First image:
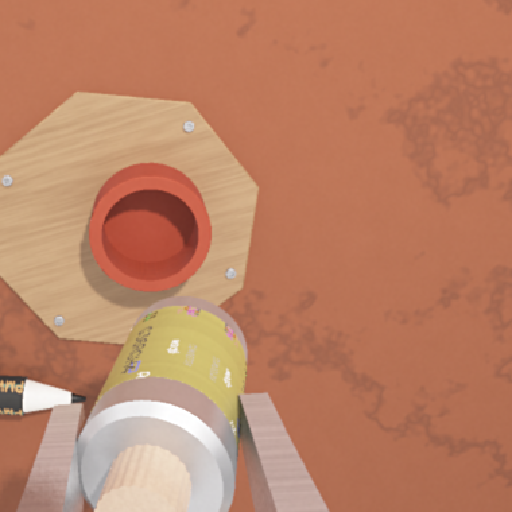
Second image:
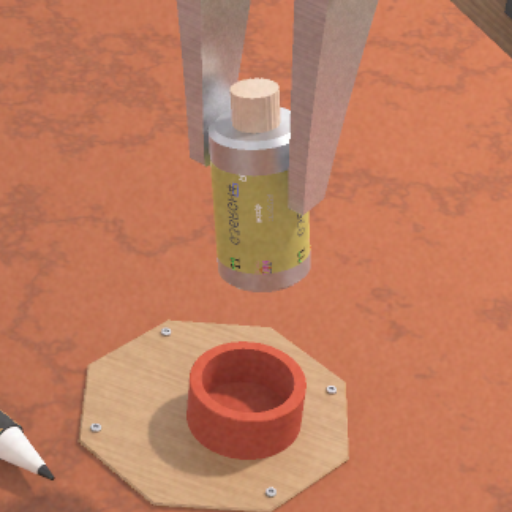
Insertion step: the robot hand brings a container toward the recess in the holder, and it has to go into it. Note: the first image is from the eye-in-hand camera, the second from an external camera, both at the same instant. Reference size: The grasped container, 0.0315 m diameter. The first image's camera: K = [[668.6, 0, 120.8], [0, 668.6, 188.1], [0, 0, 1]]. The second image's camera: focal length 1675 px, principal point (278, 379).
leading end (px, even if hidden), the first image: (188, 348)
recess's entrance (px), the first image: (150, 235)
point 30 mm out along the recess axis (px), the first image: (152, 269)
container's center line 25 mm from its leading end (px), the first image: (174, 397)
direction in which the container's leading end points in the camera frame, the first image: [0.22, -0.23, 0.95]
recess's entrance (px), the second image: (248, 380)
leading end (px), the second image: (264, 272)
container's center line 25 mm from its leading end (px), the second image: (261, 206)
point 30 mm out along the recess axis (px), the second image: (254, 319)
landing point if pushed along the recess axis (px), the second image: (250, 403)
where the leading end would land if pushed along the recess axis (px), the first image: (174, 259)
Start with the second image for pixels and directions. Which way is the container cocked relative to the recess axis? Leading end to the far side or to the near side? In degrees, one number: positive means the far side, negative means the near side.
-9
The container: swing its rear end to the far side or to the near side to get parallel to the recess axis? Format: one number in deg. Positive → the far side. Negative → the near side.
-9
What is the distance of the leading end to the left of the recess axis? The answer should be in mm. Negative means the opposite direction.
-2
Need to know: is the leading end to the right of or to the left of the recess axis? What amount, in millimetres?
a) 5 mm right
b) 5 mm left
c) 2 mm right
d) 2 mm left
c
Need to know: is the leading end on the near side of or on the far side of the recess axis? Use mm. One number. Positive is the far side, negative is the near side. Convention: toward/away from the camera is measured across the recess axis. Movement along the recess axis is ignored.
-13
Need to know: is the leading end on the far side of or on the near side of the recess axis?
near side
